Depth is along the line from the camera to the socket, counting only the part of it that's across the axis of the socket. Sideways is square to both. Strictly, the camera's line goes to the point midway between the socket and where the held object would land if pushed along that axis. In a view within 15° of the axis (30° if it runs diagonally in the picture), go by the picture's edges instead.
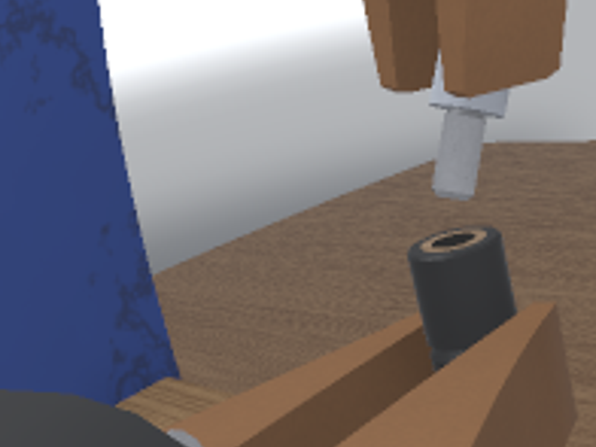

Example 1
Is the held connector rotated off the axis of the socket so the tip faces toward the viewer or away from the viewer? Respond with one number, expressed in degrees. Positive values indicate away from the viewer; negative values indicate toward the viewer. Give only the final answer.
-12

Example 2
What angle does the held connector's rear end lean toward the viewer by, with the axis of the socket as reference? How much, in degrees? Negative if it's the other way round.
-12

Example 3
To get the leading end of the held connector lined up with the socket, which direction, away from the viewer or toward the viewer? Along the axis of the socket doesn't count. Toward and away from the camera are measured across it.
Toward

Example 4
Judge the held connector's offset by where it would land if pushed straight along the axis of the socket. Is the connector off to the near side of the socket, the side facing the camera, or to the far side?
far

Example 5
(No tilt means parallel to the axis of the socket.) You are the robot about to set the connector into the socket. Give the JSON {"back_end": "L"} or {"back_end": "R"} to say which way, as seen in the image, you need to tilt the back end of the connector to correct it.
{"back_end": "L"}

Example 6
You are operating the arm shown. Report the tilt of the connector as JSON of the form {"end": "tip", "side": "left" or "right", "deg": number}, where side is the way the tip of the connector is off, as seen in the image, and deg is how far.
{"end": "tip", "side": "left", "deg": 20}

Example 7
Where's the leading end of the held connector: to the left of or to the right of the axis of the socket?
Right
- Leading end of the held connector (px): [451, 198]
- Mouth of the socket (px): [453, 240]
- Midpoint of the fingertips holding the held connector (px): [470, 85]
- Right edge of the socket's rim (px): [476, 235]
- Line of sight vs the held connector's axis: 90°
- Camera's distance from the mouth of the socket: 13.4 cm
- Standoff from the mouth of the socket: 4.7 mm
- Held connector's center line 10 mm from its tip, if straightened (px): [438, 119]
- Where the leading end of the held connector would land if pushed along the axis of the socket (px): [458, 234]
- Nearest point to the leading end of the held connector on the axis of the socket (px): [446, 203]
